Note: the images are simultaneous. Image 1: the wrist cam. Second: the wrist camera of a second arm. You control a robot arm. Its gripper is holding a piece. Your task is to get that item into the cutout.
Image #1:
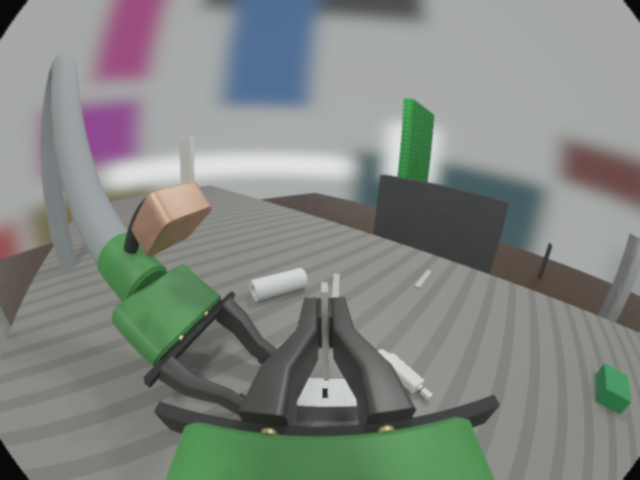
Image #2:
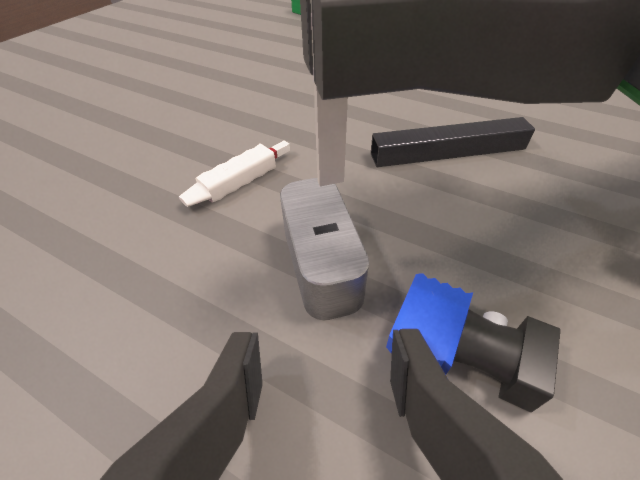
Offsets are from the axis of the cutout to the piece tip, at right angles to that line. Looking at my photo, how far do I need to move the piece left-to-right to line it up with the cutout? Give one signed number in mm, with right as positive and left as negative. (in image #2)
-2.0 mm
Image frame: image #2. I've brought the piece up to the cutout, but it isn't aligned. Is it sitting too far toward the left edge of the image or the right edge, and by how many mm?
The right edge, 2.0 mm
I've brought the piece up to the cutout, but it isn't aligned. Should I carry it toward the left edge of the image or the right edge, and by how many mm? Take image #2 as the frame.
The left edge, 2.0 mm
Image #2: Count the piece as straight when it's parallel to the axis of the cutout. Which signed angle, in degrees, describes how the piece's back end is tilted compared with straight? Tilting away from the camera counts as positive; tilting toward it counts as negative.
-5°
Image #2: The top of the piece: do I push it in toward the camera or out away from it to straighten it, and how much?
Out away from the camera, 5 degrees
